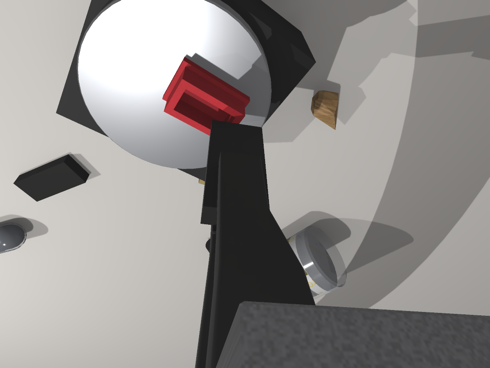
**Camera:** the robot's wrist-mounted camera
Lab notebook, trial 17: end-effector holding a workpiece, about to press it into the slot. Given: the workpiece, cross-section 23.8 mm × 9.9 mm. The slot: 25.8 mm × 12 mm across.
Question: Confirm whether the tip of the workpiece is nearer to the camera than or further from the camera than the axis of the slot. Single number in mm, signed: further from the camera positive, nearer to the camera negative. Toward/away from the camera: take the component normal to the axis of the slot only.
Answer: 8.7
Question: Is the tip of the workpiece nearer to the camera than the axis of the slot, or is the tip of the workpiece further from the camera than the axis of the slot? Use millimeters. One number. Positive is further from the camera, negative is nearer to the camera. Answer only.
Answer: 8.7
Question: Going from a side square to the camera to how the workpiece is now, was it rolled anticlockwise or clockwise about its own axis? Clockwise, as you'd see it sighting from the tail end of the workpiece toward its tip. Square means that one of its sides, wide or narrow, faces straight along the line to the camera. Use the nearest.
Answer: clockwise
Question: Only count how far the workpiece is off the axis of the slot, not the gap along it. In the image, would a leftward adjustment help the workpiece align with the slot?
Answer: Yes
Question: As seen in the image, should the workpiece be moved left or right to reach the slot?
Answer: Left
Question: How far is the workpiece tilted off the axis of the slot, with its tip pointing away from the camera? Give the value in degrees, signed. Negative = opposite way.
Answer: -1
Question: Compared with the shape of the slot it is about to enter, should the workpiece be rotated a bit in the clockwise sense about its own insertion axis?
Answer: Yes
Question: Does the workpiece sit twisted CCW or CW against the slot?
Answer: It sits twisted 24° CCW.
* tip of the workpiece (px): (235, 132)
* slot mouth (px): (204, 113)
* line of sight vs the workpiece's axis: 35°
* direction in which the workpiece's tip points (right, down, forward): [0.00, -0.70, 0.71]
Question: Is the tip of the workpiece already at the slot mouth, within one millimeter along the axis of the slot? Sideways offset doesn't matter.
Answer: yes
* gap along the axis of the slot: 0.4 mm
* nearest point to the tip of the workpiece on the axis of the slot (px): (204, 114)
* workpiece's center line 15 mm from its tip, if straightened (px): (235, 151)
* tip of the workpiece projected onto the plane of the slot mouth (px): (235, 131)
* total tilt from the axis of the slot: 2°
